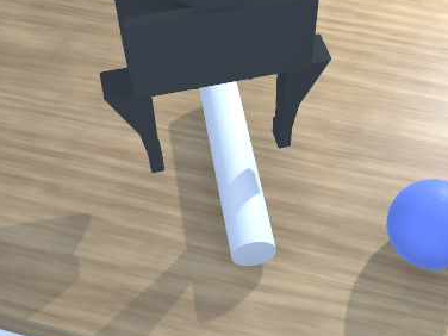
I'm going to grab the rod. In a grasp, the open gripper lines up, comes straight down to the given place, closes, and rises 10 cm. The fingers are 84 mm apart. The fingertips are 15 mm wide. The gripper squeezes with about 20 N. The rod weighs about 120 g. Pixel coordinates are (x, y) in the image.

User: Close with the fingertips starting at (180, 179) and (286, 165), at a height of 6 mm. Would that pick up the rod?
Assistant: Yes
